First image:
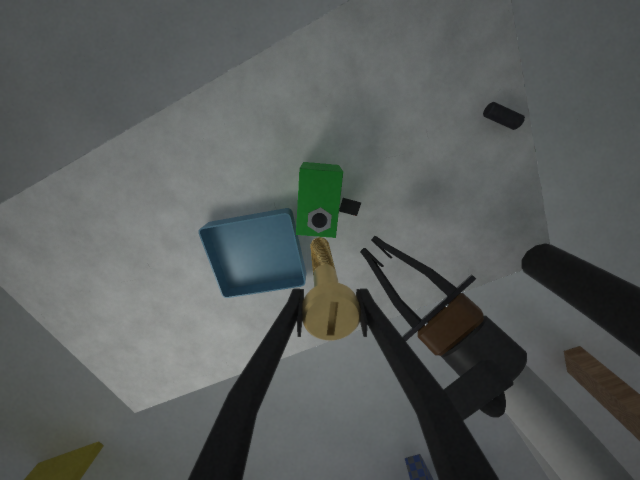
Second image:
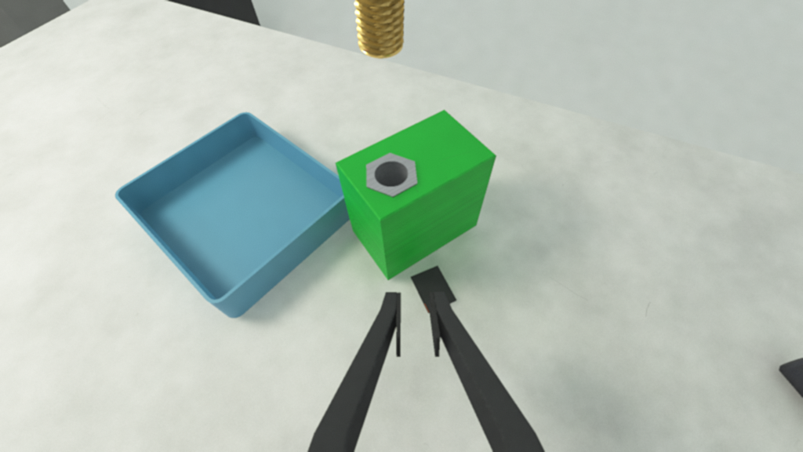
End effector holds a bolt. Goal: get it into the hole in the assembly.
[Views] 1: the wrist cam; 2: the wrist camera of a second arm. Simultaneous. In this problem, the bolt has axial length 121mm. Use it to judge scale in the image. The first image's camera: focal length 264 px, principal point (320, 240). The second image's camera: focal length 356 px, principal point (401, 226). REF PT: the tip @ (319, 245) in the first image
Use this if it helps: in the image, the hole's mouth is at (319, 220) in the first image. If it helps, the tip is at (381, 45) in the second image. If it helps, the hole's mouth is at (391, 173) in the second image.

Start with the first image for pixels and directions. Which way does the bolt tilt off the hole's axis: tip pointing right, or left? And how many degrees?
left, 4°
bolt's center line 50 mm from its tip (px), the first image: (323, 267)
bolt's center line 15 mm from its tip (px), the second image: (379, 9)
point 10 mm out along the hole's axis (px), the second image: (390, 162)
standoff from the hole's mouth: 84.7 mm
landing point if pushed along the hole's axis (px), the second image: (390, 174)
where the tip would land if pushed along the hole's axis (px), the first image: (319, 221)
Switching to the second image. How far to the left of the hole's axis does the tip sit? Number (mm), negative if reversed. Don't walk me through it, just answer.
+0.6
